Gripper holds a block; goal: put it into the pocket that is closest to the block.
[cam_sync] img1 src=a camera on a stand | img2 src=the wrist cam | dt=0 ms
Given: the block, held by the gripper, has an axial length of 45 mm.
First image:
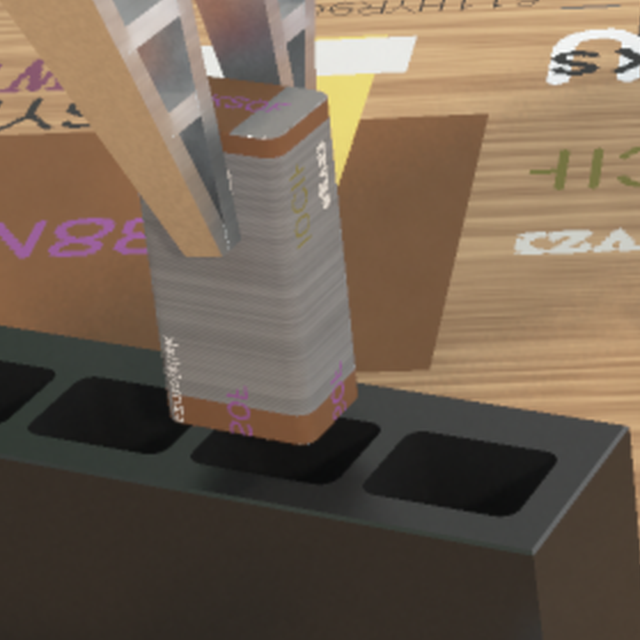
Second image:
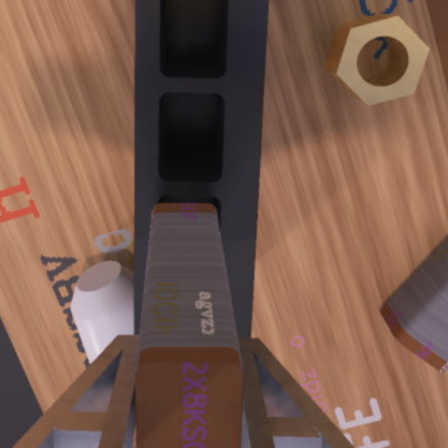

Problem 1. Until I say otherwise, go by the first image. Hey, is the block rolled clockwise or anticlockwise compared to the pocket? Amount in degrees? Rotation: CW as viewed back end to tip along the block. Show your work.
Across its tip, its midline runs from (193,393) to (337,419)
Matched to the pocket, that would run from (194,392) to (337,420)
So it's rolled about 1° anticlockwise
Answer: anticlockwise, 1°
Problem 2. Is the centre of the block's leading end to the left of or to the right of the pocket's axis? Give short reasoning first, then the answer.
Tip at (264,406), pocket at (285,442)
Gap along the axis ≈ 6.4 mm
Pushed straight in, it lands at (271,445)
Its miss has a component of 14.6 px to the left
Scale that way ≈ 7.22 px/mm
Offset = 14.6 / 7.22 = 2.0 mm
Answer: left
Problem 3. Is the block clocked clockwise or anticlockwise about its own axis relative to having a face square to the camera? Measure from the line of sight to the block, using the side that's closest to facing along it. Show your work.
Across its tip, its midline runs from (193,393) to (337,419)
Square to the camera, that would run from (182,416) to (346,396)
So it's rolled about 32° clockwise
Answer: clockwise
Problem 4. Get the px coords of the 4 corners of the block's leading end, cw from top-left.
(164,420), (221,366), (363,392), (310,447)
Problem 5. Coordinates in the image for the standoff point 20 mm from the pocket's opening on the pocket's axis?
(265,318)
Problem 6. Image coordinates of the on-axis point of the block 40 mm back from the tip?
(232,142)
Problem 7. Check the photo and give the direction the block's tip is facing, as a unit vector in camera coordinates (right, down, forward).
[0.04, 0.88, 0.48]
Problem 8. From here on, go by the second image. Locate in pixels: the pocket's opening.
(188,237)
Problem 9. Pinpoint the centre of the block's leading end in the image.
(184,244)
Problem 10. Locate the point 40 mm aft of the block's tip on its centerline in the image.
(188,394)
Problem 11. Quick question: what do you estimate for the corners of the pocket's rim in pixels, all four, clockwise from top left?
(157,194), (221,196), (218,278), (156,276)
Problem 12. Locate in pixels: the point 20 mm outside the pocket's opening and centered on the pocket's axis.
(187,288)
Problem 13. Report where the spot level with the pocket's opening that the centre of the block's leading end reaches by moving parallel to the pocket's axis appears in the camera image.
(184,230)
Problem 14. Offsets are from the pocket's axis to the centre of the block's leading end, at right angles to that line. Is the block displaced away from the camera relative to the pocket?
No
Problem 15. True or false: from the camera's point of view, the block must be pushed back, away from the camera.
True
